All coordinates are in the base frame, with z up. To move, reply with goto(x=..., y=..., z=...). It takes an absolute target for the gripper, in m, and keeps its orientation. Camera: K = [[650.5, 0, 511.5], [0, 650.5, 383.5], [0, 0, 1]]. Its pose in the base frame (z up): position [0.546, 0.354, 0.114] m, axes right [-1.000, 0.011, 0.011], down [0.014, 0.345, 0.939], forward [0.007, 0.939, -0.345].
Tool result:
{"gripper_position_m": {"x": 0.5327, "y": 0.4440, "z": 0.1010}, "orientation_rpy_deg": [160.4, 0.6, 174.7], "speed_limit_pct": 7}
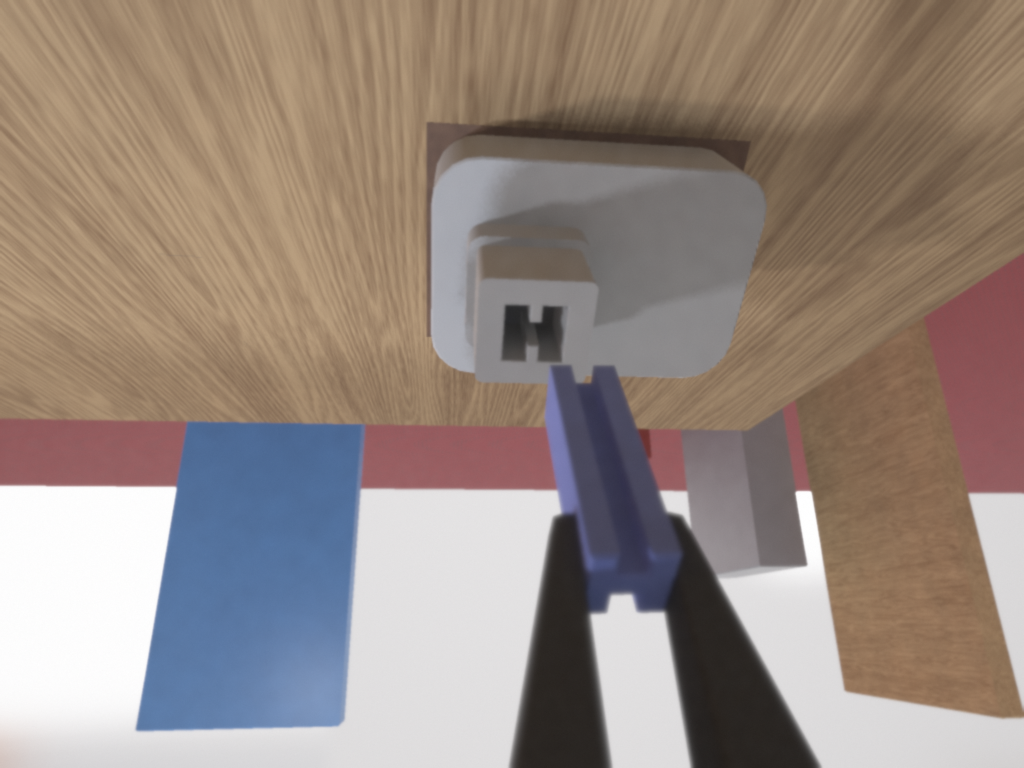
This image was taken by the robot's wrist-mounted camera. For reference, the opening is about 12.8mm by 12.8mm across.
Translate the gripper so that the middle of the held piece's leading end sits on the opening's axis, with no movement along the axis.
goto(x=0.5384, y=0.4434, z=0.1010)
